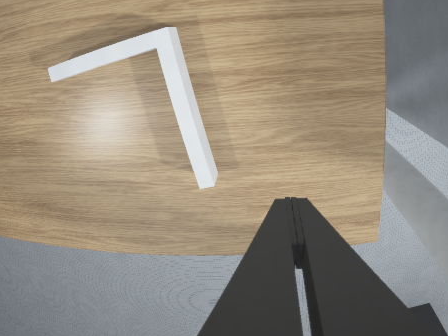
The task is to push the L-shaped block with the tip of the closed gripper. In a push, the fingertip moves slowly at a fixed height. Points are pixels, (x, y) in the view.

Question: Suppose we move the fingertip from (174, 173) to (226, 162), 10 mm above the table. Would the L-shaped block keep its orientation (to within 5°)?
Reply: No.

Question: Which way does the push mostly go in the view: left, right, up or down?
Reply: right
